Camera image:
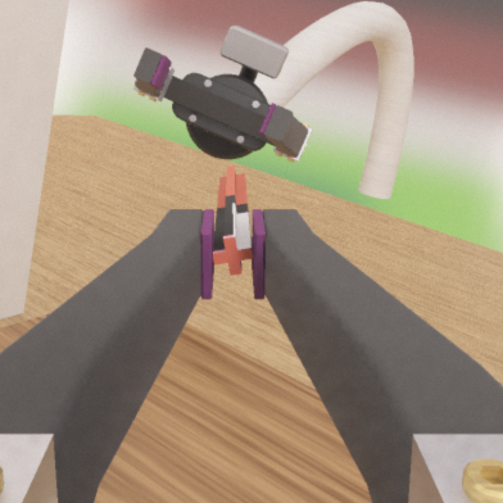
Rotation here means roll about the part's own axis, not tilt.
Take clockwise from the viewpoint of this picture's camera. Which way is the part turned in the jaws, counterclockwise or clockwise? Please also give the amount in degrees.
counterclockwise, 10°

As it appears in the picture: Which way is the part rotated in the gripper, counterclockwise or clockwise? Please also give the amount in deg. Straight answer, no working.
counterclockwise, 10°

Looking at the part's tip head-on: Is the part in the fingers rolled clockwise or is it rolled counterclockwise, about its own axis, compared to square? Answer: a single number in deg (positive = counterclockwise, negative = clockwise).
-10
